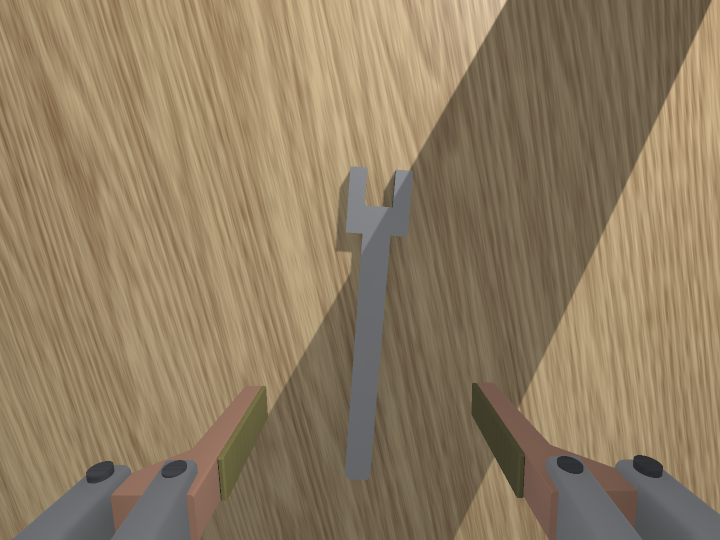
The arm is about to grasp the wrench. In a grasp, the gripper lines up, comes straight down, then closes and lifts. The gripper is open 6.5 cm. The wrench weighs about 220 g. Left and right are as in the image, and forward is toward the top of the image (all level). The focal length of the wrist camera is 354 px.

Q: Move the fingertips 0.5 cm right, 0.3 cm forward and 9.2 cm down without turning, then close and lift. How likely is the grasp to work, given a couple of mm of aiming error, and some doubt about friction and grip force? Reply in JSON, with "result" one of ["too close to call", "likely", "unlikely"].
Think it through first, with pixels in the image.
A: Open fingertips: (318, 315) and (432, 313)
Their height above the table: 0.6 cm
Way in: clear.
The fingers overlap it by 0.3 cm from their tips.
Width at the pads: 1.5 cm
Once gripped, the pads press on it about 5° from head-on.
Weight: about 220 g
Center of mass: (369, 317), 0.2 cm horizontally from the middle of where it's gripped
The pads can hold that.
Answer: {"result": "likely"}

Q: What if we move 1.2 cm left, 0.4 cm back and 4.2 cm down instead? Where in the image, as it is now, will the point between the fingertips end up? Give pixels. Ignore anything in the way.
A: (339, 359)

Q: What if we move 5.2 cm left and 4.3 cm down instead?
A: (249, 350)

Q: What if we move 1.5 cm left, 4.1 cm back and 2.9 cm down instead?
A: (332, 457)

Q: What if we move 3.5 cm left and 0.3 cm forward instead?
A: (259, 391)
